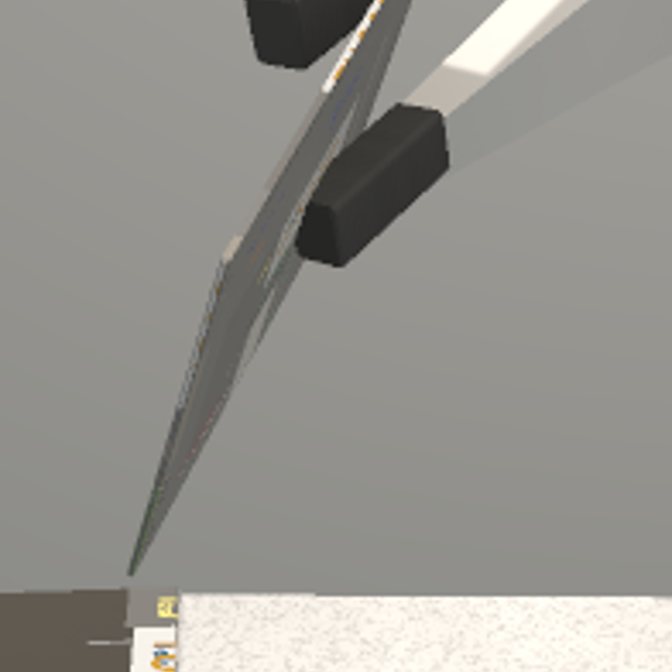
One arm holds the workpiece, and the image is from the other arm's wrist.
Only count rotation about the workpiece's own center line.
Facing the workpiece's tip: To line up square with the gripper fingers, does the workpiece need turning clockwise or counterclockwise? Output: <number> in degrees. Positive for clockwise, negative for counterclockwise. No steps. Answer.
-26

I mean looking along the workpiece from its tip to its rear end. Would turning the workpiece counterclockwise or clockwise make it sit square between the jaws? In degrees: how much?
counterclockwise, 26°

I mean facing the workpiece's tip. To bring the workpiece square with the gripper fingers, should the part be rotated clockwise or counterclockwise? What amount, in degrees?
counterclockwise, 26°
